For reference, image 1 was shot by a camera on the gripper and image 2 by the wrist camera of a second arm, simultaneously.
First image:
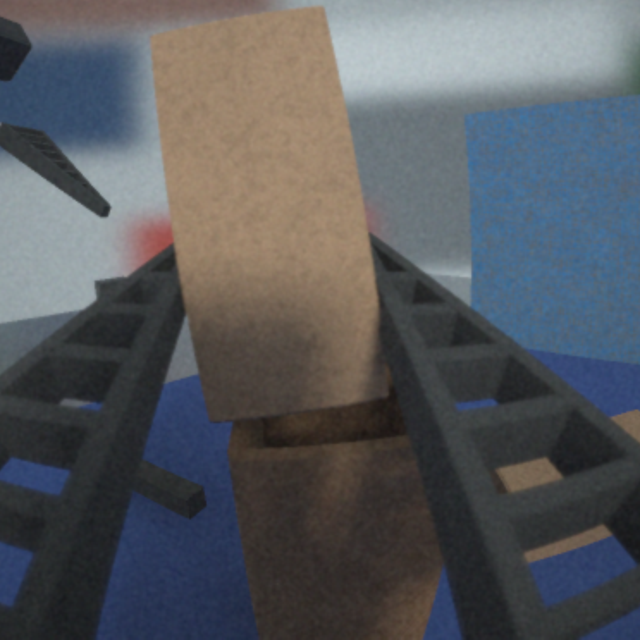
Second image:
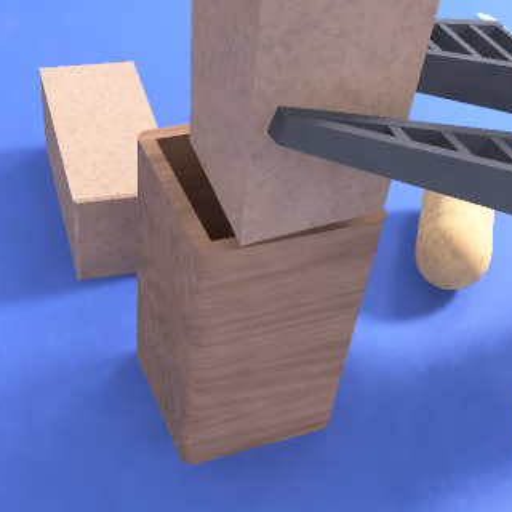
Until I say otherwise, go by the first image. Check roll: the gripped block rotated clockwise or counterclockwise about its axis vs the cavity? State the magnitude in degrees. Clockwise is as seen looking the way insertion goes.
clockwise, 1°
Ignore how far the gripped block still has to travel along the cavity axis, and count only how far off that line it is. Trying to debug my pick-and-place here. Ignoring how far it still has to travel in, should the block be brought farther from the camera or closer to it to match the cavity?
Farther
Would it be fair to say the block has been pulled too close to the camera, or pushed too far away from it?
pulled
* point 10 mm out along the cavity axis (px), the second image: (263,135)
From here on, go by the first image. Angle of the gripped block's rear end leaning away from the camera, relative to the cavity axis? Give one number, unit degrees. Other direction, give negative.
4
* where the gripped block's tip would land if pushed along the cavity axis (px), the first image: (298,404)
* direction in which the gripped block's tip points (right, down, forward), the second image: [-0.04, 0.54, 0.84]
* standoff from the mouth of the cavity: 5.0 mm
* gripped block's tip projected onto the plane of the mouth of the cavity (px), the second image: (280,196)
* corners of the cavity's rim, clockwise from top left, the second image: (155,138), (299,116), (367,210), (211,241)
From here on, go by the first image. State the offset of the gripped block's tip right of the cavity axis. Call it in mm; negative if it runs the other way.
-8.5
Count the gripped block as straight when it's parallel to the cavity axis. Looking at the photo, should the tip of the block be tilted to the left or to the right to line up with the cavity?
To the left.
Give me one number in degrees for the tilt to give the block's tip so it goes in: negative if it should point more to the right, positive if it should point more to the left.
+6°
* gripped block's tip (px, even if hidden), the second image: (283,177)
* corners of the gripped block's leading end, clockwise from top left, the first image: (234,369), (356,351), (383,398), (215,423)
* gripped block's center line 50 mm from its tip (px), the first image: (258,144)
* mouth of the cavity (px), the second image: (258,173)
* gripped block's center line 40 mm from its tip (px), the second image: (306,10)
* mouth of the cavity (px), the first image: (337,397)
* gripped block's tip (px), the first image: (297,383)
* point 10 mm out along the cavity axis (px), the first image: (337,355)
